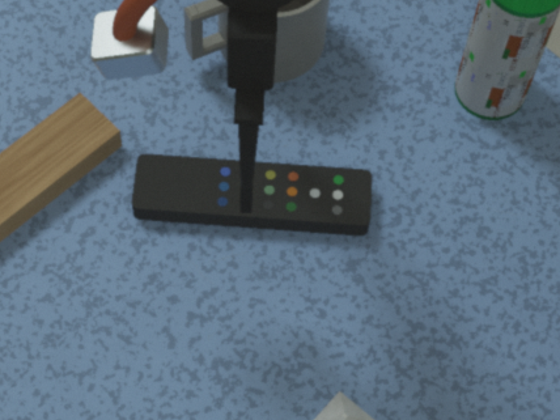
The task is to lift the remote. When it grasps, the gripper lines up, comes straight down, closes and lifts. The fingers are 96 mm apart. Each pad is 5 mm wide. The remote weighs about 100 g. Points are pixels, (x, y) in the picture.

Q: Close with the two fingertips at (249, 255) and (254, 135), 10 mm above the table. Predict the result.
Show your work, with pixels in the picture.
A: Way in: clear.
The fingers overlap it by 8 mm from their tips.
Width at the pads: 43 mm
Once gripped, the pads press on it head-on.
Weight: about 100 g
Center of mass: (252, 194), 1 mm horizontally from the middle of where it's gripped
The pads can hold that.
Answer: It's held firmly, and lifts cleanly.
